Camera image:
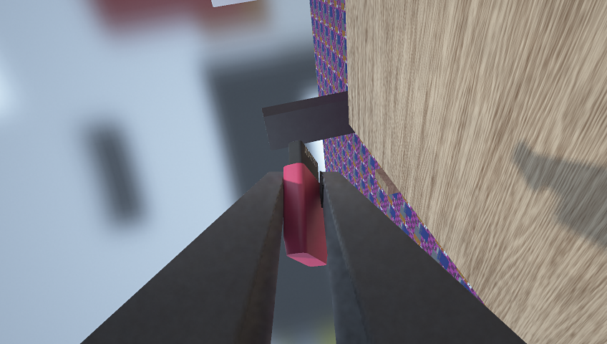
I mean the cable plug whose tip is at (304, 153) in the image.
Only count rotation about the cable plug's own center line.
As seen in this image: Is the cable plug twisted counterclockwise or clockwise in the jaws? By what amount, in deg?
21.7 degrees counterclockwise
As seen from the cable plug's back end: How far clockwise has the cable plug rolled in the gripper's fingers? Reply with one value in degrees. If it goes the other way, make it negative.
-21.7
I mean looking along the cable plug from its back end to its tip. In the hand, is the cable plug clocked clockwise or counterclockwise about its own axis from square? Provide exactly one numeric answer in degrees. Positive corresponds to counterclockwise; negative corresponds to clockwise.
21.7
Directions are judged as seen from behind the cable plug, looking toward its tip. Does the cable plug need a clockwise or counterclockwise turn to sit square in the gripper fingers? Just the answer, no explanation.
Clockwise
